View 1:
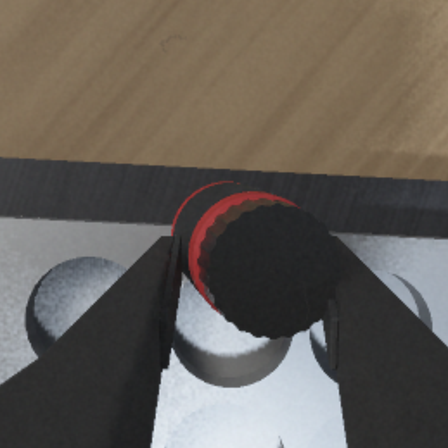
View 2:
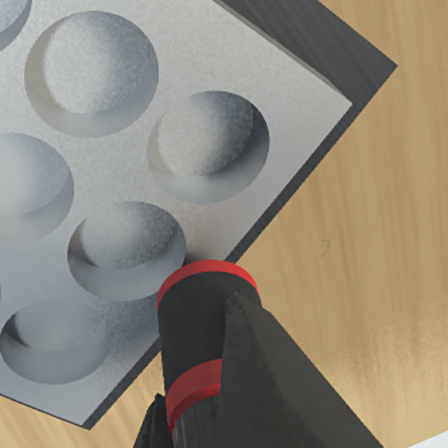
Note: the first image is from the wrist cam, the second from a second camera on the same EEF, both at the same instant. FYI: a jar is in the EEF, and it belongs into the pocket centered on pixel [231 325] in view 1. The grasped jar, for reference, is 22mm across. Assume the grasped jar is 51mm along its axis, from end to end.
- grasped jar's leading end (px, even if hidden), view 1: x=225, y=236
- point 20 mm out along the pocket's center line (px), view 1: x=236, y=339
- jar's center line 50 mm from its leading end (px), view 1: x=274, y=271
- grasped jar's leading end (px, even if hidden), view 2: x=206, y=294
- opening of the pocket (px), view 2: x=127, y=253
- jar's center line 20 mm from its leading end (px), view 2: x=217, y=358
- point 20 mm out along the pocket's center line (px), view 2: x=141, y=310
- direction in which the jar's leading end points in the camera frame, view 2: [-0.11, -0.46, 0.88]
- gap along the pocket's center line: 6 mm
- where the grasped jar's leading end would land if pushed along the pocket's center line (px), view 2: x=201, y=279
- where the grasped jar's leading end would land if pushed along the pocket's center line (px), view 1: x=223, y=235
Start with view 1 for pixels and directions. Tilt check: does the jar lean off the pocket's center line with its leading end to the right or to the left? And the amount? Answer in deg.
left, 6°
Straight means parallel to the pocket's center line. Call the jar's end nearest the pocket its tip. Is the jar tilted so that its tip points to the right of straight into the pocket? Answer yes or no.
no
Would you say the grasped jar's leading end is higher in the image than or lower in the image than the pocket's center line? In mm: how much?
higher, 19 mm
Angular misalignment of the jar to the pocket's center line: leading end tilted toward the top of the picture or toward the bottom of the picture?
up
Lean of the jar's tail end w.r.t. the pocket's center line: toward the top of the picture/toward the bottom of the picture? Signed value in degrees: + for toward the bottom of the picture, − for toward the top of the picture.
4
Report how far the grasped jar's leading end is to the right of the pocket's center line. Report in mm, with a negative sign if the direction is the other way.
-2
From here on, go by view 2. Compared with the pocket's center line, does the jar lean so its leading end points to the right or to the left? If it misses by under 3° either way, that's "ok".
right
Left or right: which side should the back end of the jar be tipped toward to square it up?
Right
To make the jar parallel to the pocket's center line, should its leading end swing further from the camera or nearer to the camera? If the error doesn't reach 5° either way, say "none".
none
